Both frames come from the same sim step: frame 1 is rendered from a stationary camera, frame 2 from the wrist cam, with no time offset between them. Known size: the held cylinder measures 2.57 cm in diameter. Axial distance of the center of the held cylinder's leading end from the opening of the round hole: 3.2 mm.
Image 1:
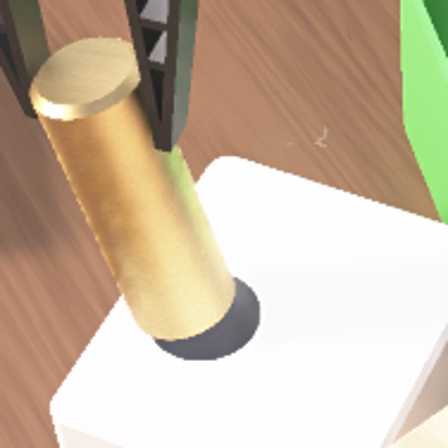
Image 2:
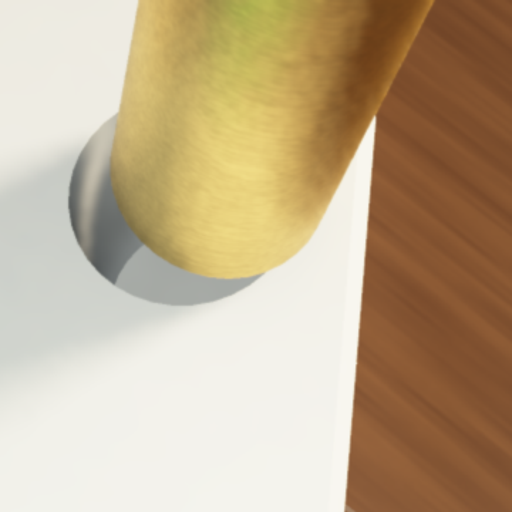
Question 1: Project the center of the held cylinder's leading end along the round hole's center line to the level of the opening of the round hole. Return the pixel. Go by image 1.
(187, 312)
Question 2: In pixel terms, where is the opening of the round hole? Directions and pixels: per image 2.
(183, 197)
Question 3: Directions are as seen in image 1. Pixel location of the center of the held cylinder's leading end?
(185, 304)
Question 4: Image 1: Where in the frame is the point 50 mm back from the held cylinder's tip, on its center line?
(121, 158)
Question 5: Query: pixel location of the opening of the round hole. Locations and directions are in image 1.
(204, 315)
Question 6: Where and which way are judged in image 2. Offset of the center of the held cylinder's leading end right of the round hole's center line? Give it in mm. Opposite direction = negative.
+4.3
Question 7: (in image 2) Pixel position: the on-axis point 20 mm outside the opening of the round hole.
(168, 115)
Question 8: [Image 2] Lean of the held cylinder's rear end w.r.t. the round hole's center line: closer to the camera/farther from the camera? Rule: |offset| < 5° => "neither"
neither
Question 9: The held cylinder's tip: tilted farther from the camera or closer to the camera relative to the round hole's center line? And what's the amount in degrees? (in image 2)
Farther, 2°
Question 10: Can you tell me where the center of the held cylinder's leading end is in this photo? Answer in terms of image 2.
(218, 182)
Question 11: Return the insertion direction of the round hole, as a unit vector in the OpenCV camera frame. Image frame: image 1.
[0.04, 0.65, 0.76]
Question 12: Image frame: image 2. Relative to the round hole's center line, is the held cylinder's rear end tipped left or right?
Right
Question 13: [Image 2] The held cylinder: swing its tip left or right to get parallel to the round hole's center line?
Right
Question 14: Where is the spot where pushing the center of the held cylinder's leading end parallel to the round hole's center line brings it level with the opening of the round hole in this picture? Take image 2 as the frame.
(219, 194)
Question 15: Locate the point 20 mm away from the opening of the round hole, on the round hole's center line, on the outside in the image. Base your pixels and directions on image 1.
(196, 263)
